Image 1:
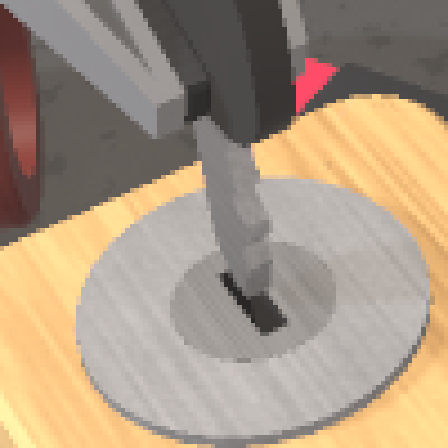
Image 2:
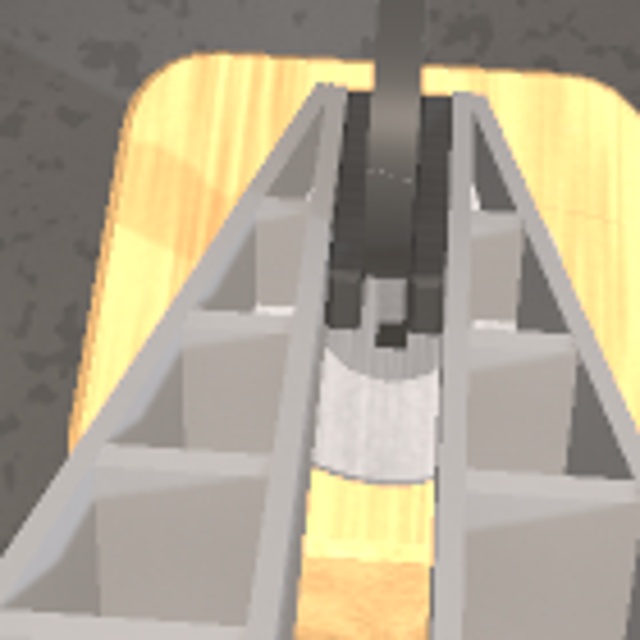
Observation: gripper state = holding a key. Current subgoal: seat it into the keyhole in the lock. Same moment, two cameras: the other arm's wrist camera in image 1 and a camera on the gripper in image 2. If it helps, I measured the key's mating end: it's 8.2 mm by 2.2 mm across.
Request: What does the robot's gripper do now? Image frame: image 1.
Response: It's lined up and straight, so guide it straight in.
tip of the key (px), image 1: (252, 284)
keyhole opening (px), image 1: (253, 299)
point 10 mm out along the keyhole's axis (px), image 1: (238, 217)
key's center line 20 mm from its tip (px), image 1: (221, 112)
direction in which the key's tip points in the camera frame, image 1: [0.01, 0.74, 0.67]
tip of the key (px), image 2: (392, 290)
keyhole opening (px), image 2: (393, 299)
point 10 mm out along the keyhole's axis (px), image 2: (395, 248)
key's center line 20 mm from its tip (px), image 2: (396, 181)
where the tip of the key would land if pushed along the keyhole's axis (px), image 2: (392, 299)
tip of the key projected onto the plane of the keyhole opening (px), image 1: (255, 299)
